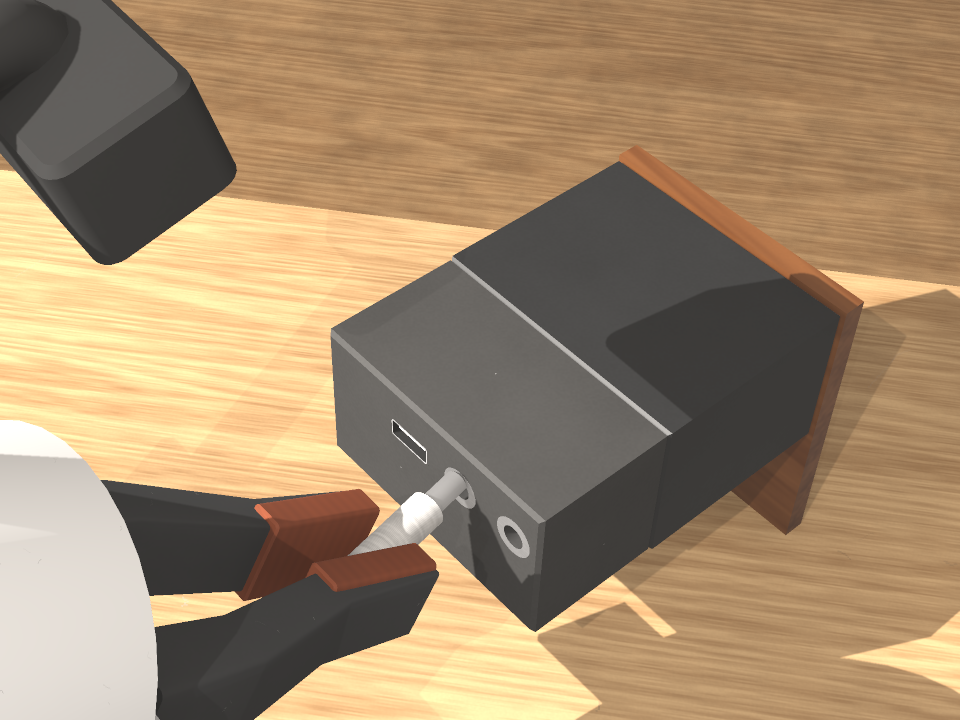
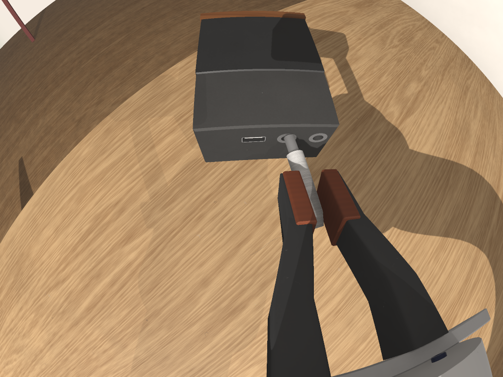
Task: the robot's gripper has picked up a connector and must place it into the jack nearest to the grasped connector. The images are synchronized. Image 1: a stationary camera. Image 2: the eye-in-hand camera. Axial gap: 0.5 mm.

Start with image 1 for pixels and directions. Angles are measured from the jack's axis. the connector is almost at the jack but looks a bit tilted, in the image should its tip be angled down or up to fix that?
its tip should be angled down.

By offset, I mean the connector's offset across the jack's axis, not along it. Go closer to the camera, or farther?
Farther.

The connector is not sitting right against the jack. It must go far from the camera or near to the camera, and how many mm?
Far from the camera, by 3.4 mm.

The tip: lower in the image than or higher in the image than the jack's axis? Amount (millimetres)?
Higher, 1.9 mm

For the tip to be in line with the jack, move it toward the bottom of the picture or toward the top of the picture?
Down

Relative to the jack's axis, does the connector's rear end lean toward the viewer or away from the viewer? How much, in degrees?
Toward, 5 degrees
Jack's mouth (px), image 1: (459, 488)
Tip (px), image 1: (458, 478)
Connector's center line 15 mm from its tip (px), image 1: (416, 519)
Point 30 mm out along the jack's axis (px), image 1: (356, 556)
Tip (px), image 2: (288, 135)
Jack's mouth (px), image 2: (286, 138)
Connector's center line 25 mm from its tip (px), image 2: (303, 179)
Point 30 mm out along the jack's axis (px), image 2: (293, 191)
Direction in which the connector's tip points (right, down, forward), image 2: [-0.25, -0.93, 0.26]
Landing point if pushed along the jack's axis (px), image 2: (288, 134)
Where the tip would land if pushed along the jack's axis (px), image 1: (460, 477)
